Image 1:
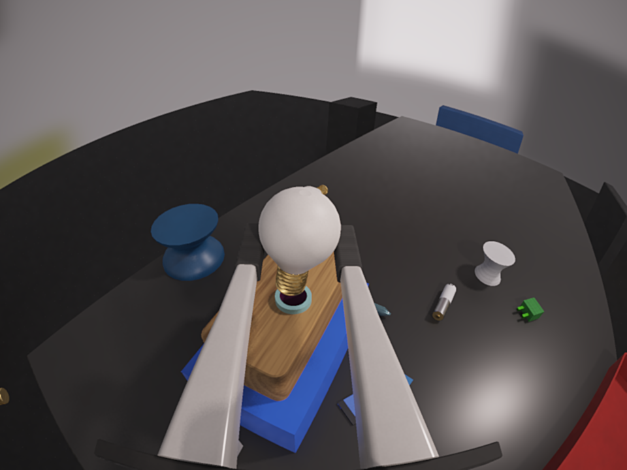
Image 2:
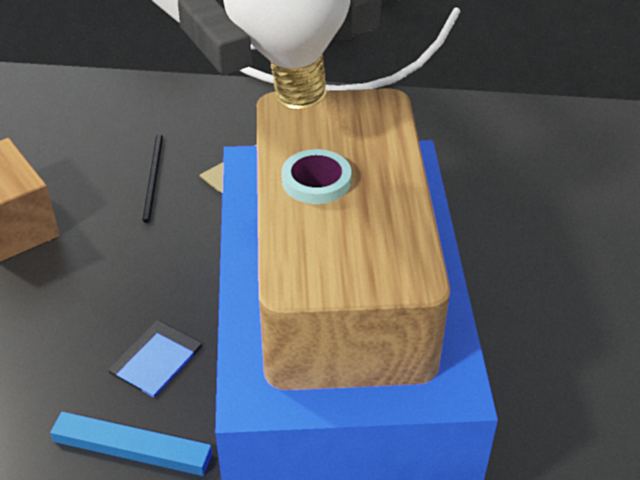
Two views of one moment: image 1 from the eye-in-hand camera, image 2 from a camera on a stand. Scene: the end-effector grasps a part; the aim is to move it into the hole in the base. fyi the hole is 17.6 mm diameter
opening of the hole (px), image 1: (293, 295)
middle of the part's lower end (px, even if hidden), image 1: (290, 285)
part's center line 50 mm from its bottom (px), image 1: (302, 208)
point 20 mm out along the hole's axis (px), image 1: (293, 273)
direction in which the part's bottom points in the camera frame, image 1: [-0.16, 0.78, 0.60]
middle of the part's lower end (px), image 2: (301, 94)
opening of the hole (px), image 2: (316, 171)
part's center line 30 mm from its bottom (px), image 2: (290, 16)
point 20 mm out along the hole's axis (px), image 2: (316, 123)
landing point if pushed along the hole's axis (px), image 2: (302, 149)
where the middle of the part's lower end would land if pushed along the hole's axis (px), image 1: (290, 310)
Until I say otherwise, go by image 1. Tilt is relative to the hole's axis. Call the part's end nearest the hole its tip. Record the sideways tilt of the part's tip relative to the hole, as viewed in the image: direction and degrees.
Left, 7°
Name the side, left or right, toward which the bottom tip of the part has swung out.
left
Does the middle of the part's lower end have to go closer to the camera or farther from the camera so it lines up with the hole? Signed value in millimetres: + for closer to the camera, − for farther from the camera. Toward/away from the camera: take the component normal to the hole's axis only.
-12.3
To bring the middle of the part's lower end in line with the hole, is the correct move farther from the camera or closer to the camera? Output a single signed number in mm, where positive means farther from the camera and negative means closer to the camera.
12.3
